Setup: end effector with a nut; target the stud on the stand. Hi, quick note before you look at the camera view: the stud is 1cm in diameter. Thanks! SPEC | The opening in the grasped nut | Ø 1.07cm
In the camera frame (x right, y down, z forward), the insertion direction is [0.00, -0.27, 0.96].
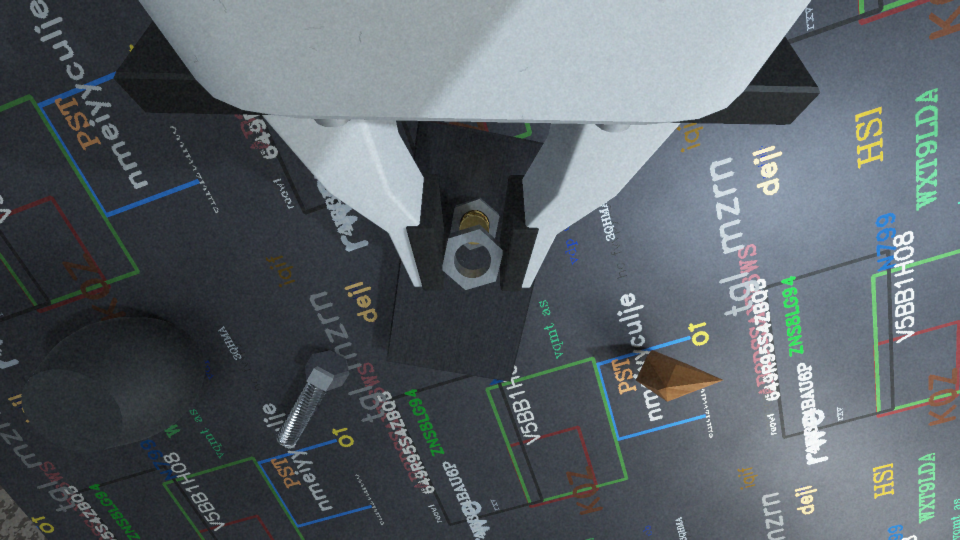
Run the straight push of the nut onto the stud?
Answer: No. Shift the nut 5.8 mm up in the image. Then slide it straight on.
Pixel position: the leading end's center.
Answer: (472, 253)
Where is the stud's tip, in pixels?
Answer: (474, 230)
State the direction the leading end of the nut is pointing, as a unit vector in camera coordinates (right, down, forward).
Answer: [-0.01, -0.28, 0.96]
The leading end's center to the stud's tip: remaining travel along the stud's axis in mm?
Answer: Unclear from nearly end-on: about 4 to 17 mm. A side view would settle it.
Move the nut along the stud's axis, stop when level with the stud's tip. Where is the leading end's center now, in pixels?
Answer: (473, 247)
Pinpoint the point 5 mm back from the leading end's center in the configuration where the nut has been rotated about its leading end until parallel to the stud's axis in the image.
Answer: (472, 257)
